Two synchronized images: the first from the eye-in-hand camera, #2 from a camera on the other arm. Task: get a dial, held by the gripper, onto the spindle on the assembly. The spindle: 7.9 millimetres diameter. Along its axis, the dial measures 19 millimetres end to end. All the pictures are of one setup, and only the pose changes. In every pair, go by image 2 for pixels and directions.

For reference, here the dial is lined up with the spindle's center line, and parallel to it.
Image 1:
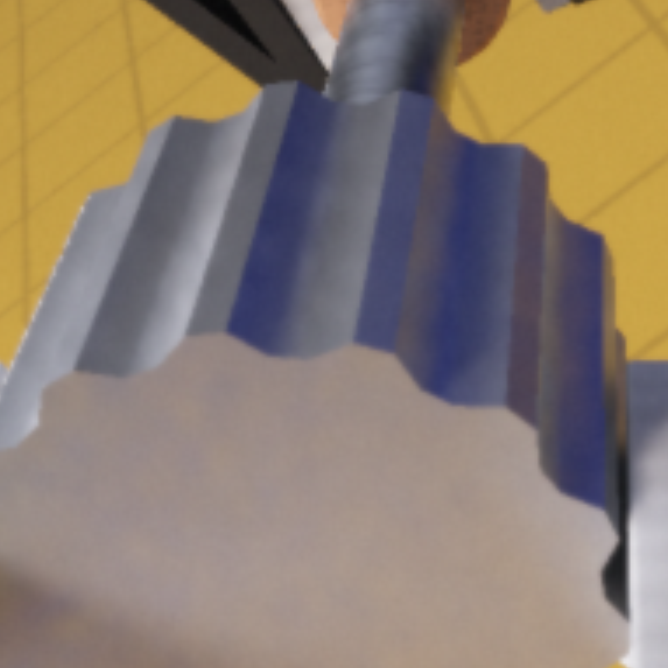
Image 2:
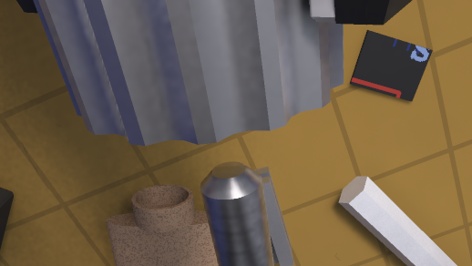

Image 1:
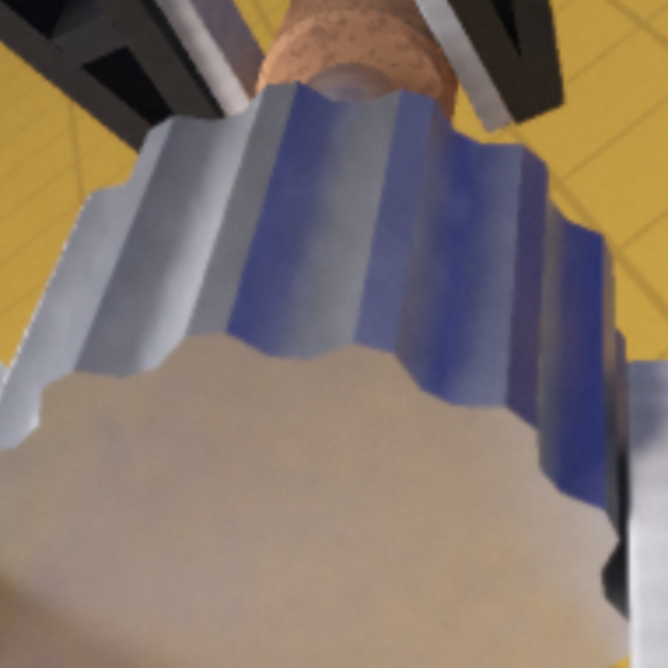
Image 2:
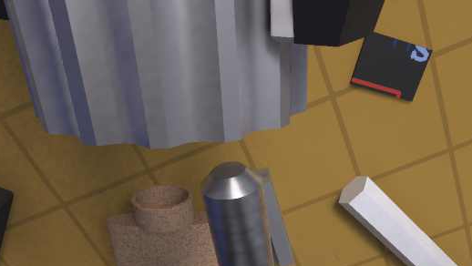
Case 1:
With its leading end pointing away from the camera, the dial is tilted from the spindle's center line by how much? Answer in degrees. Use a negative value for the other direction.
-6
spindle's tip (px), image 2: (228, 169)
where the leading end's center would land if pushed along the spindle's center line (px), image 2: (195, 174)

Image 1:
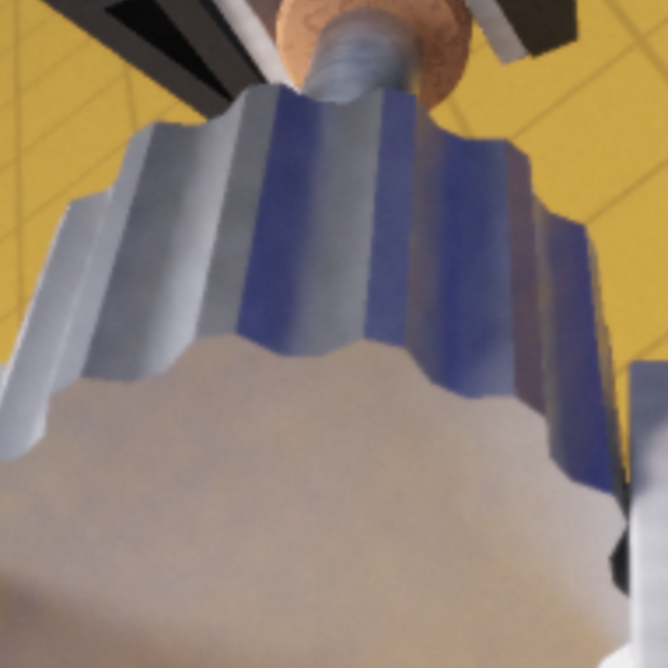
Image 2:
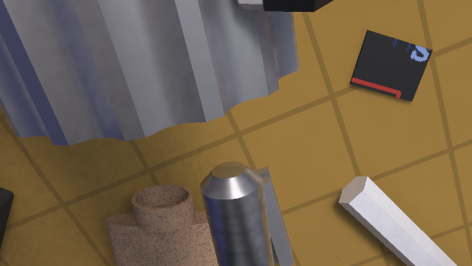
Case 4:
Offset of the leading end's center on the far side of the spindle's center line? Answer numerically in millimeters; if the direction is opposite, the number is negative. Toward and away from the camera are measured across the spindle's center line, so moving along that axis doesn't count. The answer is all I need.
-2.4
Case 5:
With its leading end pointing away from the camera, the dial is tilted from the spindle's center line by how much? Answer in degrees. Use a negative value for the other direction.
-2
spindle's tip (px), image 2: (228, 169)
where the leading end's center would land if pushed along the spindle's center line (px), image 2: (186, 187)

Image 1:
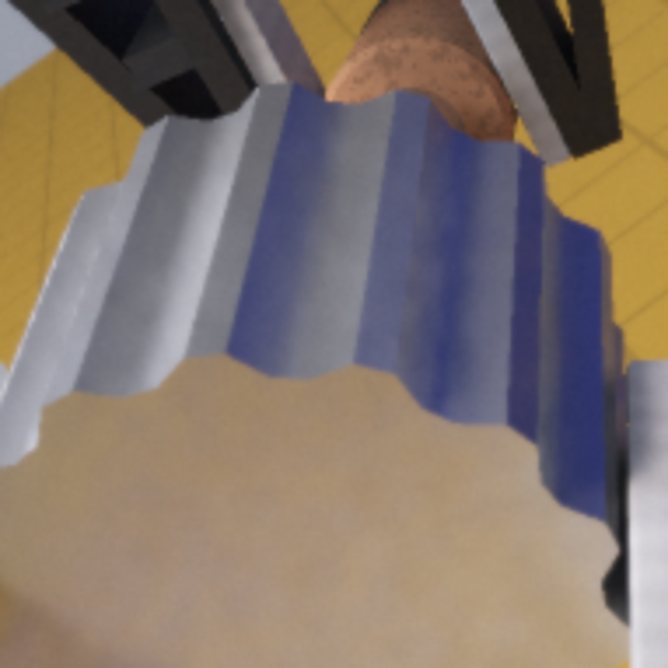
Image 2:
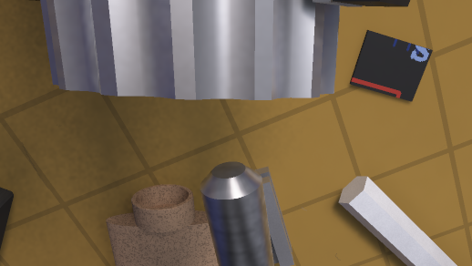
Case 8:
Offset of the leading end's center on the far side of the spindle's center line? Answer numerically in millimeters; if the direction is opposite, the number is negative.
-0.8
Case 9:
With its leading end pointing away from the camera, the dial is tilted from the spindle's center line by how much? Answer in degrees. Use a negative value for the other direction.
-14
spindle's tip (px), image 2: (228, 169)
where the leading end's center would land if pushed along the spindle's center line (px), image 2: (219, 174)
